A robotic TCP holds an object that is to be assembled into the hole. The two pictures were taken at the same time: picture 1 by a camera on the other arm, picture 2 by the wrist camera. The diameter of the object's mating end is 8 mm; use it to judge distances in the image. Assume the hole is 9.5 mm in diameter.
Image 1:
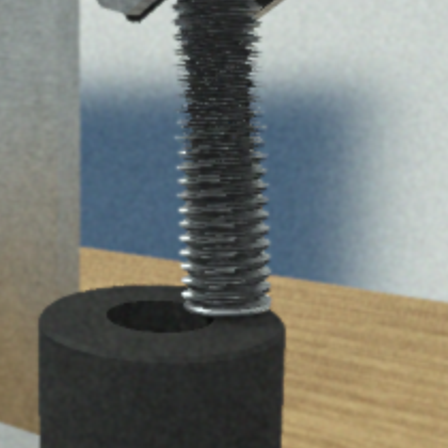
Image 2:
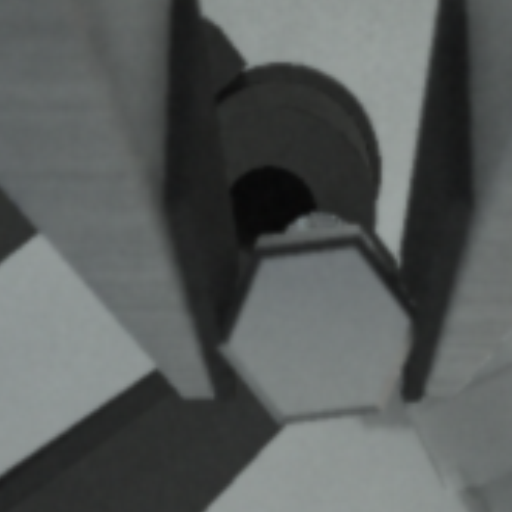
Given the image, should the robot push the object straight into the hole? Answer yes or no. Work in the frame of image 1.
No. Tilt the object's rear end 3° right and 3° to the near side, pivoting on its leading end. Shift the object 5.9 mm left and 1.9 mm to the near side. Then push it straight in.
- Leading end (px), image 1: [227, 307]
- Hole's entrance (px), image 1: [159, 315]
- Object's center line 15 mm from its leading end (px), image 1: [221, 140]
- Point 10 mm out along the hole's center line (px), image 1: [161, 204]
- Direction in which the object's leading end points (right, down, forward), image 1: [0.06, 0.99, 0.09]
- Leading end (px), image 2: [319, 251]
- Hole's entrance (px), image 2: [269, 213]
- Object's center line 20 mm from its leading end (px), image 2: [319, 279]
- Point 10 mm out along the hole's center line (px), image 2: [265, 231]
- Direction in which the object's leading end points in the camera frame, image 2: [0.00, -0.19, 0.98]
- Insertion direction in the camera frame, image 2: [0.01, -0.27, 0.96]
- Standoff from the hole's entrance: 0.4 mm
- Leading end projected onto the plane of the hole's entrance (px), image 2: [319, 250]
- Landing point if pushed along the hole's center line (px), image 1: [227, 312]
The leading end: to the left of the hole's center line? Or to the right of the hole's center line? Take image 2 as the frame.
Right
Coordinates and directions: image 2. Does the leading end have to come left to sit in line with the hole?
Yes
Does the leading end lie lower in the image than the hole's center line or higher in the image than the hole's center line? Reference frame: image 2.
Lower
